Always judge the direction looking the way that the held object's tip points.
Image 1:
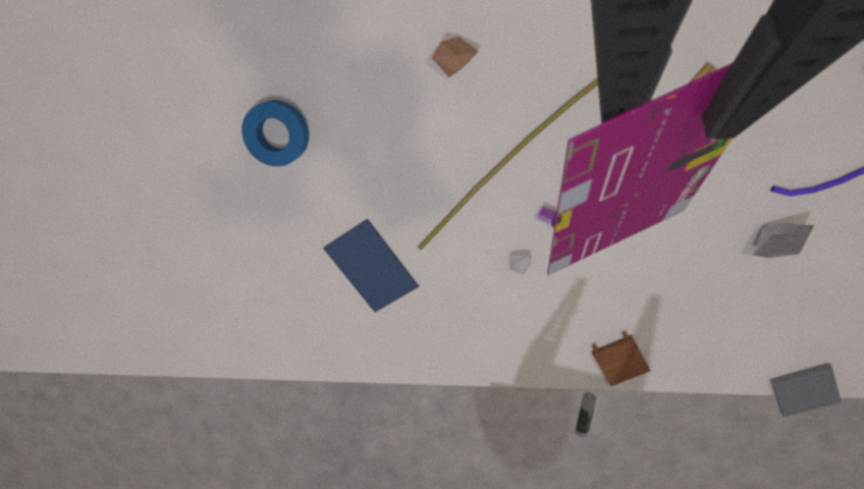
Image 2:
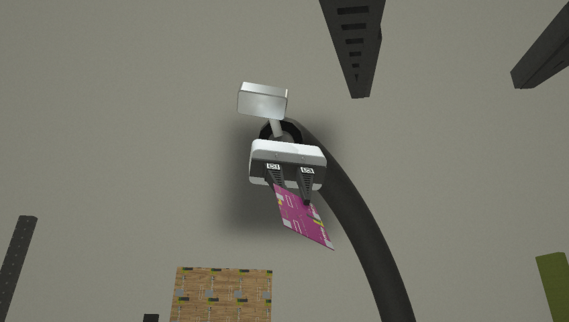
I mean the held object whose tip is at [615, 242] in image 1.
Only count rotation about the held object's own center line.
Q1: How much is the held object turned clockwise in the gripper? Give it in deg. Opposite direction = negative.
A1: -23.9
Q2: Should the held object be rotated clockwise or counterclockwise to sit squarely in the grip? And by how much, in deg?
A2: 23.9° clockwise
